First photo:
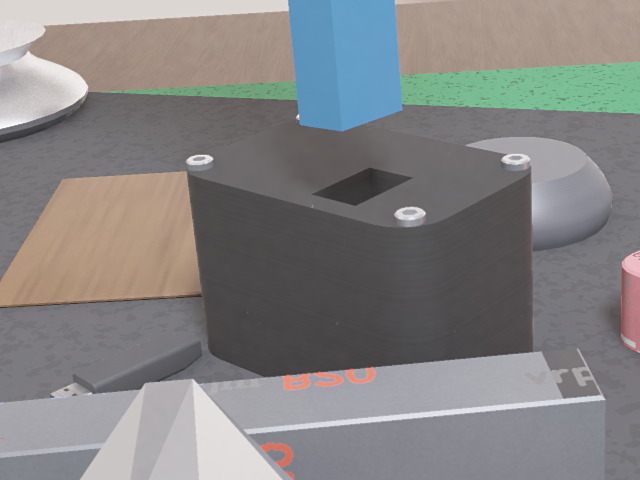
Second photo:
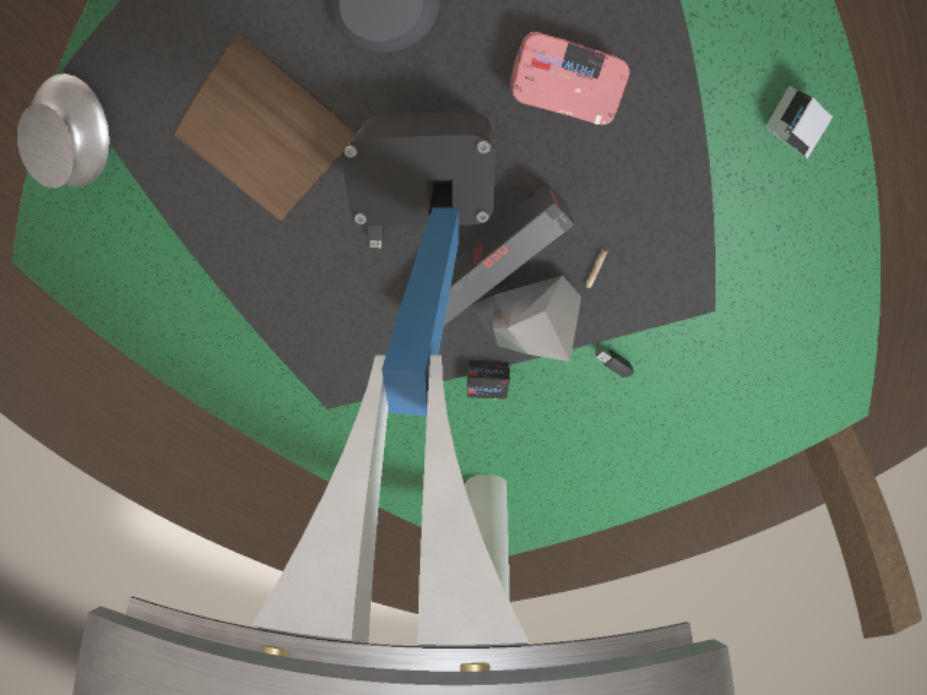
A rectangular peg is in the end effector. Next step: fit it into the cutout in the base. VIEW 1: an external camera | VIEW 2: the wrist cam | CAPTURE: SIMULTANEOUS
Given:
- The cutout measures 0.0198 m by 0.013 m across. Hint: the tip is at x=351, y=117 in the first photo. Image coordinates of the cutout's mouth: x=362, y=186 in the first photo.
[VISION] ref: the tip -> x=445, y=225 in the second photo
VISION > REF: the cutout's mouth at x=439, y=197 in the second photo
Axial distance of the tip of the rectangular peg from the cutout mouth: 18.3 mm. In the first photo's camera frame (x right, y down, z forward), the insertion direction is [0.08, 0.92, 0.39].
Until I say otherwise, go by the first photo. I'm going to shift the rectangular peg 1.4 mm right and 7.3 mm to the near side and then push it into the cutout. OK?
Not yet. That move goes the wrong way. Tilt the rectangular peg's back end 4° to the near side, pivoting on its tip. Move the rectangular peg 1.4 mm right and 7.3 mm to the far side. Then slide it straight in.
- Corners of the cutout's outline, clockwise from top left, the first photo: x=310, y=194, x=369, y=167, x=413, y=177, x=355, y=206
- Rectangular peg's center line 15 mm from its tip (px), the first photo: x=345, y=46
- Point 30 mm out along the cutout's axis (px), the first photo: x=353, y=53
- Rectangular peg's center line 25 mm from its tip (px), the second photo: x=439, y=251
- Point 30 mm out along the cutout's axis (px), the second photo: x=435, y=226
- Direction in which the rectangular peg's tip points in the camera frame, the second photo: [0.09, -0.68, 0.72]
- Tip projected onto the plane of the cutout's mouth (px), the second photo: x=447, y=208
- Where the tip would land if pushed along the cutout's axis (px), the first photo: x=357, y=198
